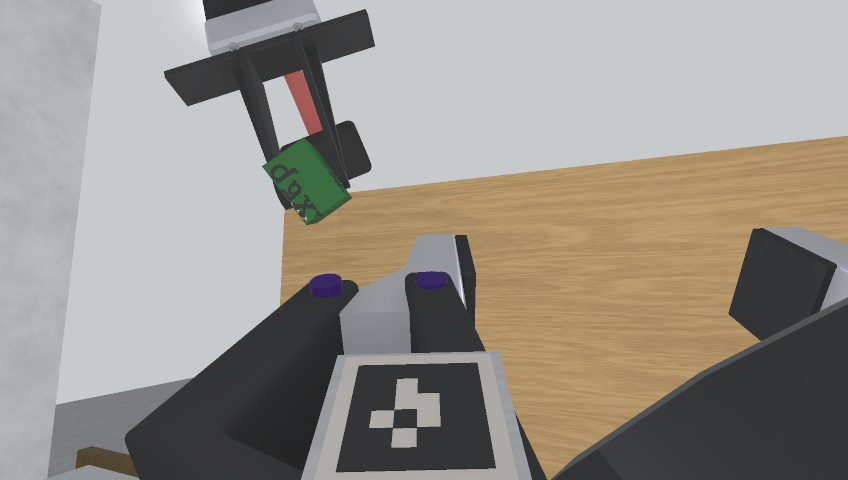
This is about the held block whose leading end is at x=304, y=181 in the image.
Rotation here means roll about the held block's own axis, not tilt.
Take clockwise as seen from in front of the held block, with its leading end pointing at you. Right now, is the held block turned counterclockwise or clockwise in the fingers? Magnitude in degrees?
counterclockwise, 16°
